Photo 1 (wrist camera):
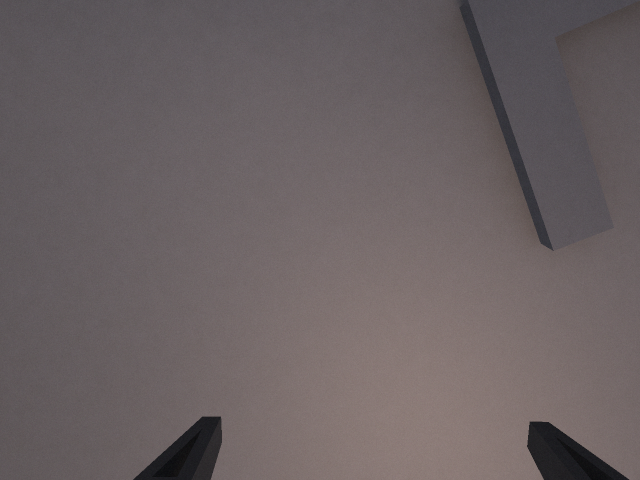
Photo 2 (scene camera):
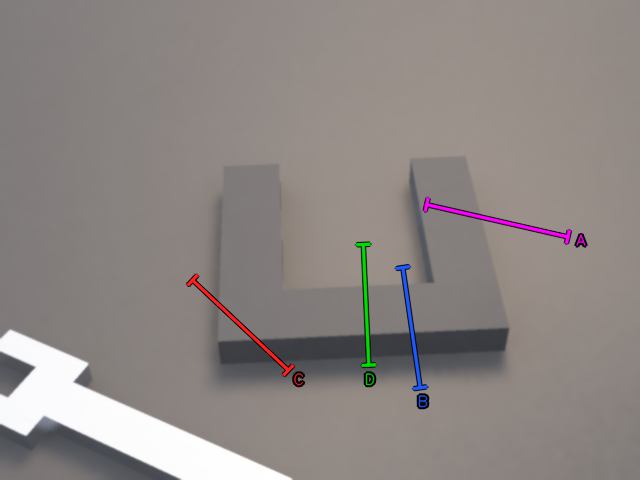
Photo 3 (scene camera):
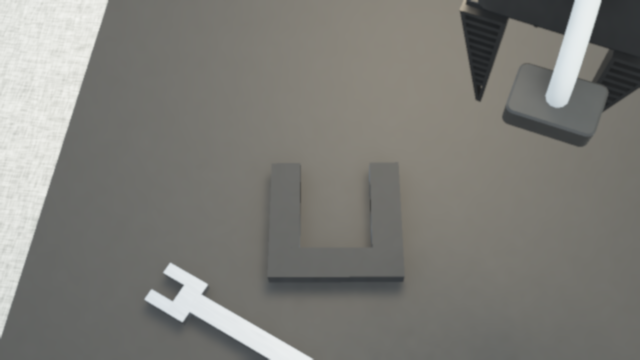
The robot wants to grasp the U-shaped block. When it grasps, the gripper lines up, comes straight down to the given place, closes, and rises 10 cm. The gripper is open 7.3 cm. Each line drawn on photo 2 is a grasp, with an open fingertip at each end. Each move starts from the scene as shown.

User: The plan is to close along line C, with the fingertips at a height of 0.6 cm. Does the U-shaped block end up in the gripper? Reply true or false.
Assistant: false

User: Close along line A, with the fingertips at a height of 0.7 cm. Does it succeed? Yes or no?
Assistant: No

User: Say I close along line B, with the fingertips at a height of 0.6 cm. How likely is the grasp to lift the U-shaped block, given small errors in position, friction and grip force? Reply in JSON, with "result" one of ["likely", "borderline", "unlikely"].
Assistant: {"result": "likely"}
